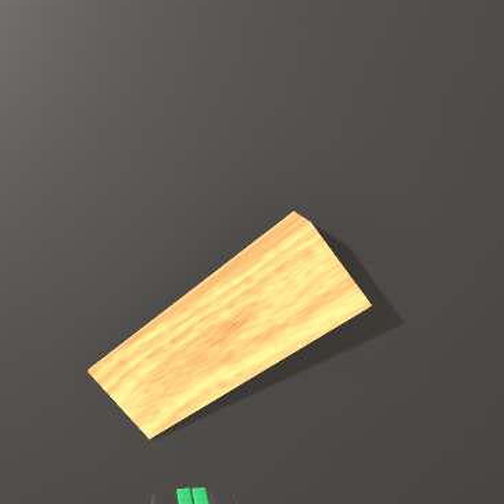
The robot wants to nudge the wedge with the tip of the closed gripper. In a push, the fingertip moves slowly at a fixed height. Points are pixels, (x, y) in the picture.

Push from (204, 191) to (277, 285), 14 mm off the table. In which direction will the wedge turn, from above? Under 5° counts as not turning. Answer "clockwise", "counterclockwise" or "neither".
clockwise
